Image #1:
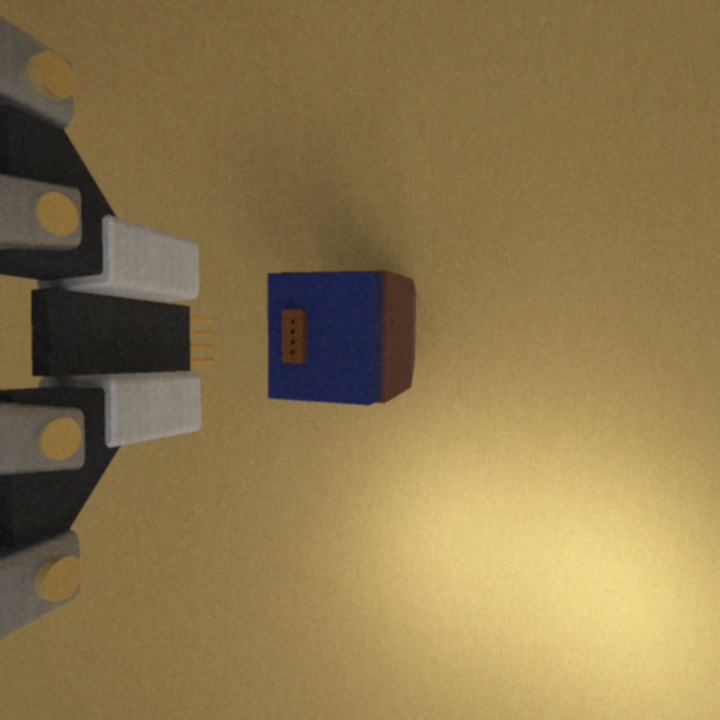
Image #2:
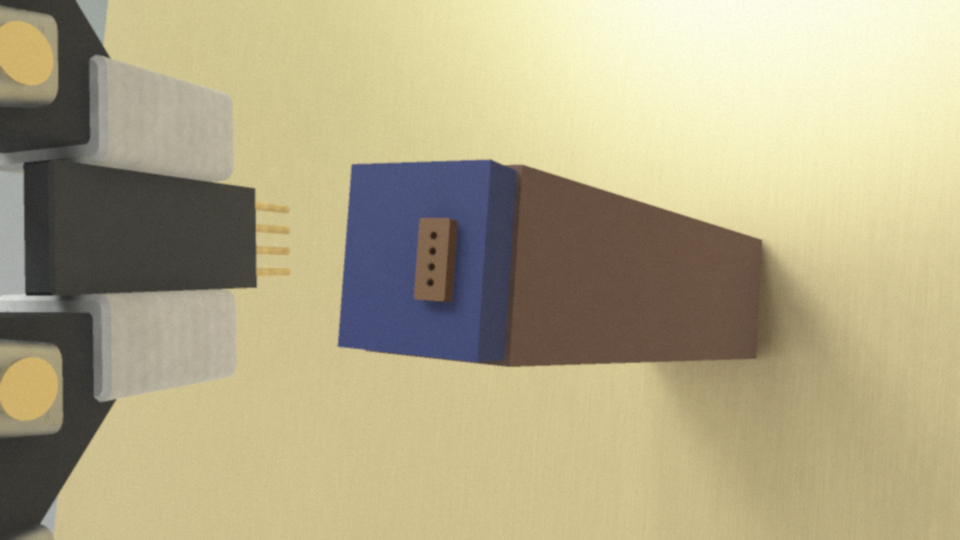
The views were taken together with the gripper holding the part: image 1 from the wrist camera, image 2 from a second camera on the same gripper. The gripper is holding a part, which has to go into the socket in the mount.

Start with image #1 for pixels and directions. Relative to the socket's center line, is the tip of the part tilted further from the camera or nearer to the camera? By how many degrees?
4.6° nearer
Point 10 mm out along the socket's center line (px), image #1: (273, 338)
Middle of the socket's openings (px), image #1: (292, 336)
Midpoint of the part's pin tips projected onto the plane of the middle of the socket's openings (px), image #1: (292, 334)
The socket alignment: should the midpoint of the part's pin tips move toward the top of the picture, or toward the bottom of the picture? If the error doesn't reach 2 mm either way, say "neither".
neither
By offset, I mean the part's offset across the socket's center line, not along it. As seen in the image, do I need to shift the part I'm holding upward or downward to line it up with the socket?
downward
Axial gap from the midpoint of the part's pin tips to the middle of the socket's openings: 33.7 mm
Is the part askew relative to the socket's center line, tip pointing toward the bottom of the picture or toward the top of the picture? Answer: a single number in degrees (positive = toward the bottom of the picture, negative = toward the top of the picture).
+4.6
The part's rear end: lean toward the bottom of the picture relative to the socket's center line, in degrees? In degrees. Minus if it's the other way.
-4.6
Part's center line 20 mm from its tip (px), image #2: (159, 234)
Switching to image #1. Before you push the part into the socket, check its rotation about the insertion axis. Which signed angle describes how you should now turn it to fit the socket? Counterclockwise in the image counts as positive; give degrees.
-3.3°
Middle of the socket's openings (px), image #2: (431, 259)
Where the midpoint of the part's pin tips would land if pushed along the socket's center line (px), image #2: (431, 262)
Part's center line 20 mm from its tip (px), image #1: (124, 336)
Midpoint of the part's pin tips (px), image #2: (287, 240)
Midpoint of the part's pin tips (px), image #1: (212, 340)
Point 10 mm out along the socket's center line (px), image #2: (396, 253)
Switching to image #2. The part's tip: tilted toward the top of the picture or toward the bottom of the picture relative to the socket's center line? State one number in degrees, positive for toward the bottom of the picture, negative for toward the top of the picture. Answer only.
-3.6
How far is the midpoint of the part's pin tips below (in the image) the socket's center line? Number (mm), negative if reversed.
+0.6
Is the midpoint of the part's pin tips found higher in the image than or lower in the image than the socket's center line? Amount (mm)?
0.6 mm lower
